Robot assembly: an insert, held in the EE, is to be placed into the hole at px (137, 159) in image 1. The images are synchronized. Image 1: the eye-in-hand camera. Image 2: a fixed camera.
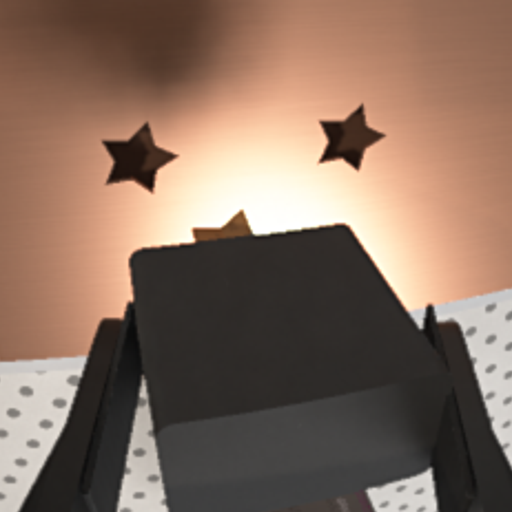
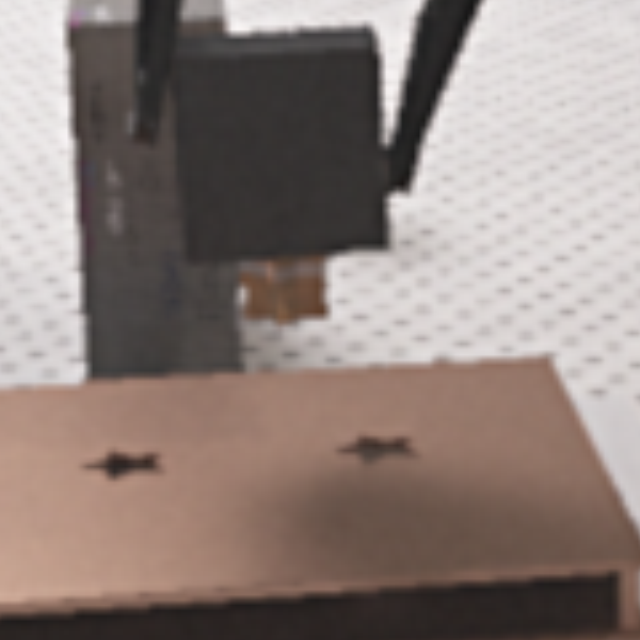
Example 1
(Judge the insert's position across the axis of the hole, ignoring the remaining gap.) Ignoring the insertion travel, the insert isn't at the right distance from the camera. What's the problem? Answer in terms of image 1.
It's too far from the camera.
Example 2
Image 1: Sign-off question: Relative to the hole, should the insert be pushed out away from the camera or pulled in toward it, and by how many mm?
In toward the camera, 9.3 mm
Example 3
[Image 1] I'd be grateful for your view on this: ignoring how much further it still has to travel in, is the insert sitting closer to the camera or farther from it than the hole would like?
farther
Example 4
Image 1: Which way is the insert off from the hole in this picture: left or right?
right
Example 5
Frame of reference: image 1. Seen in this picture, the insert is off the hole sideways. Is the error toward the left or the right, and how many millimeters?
Toward the right, 12.9 mm
